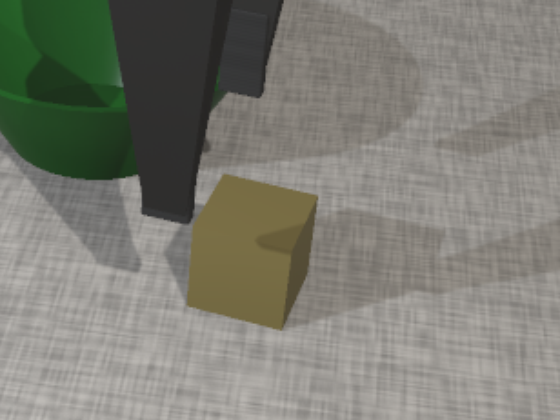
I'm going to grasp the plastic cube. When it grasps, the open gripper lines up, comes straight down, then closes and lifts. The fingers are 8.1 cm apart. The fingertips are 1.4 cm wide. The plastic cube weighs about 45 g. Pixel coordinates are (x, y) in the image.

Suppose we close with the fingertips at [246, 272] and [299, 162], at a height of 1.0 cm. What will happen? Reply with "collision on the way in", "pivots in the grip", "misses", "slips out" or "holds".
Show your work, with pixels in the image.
Way in: a finger hits the plastic cube at [230, 212].
Answer: collision on the way in
